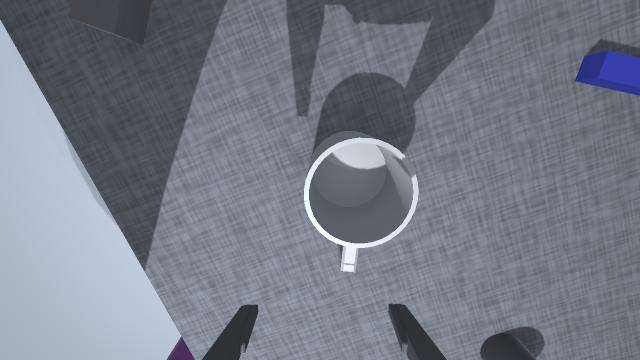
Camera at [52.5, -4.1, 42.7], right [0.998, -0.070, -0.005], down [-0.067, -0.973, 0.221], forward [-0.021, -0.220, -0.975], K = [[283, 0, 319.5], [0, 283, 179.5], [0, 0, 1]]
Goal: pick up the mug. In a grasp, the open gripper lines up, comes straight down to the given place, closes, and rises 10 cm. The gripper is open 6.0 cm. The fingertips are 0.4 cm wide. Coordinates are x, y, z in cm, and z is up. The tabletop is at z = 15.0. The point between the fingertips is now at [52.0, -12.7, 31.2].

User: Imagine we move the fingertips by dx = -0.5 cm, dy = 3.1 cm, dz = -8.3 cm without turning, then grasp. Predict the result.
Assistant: It's held firmly, and lifts cleanly.
